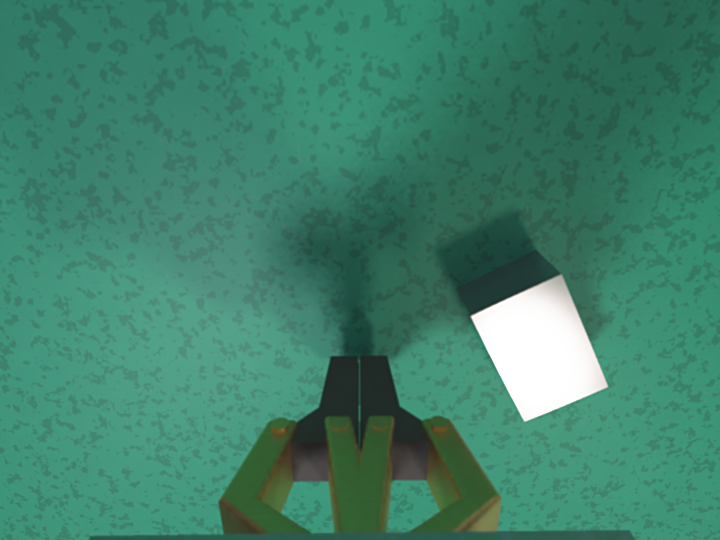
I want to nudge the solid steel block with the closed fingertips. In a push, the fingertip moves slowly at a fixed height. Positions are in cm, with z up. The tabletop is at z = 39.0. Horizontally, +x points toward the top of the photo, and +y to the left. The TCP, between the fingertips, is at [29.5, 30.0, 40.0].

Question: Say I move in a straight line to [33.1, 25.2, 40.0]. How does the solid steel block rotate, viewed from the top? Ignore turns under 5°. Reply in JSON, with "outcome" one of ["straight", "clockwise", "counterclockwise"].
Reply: {"outcome": "clockwise"}

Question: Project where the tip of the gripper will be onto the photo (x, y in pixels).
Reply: [516, 271]

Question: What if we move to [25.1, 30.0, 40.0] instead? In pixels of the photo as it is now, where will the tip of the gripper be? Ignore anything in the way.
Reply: [359, 473]
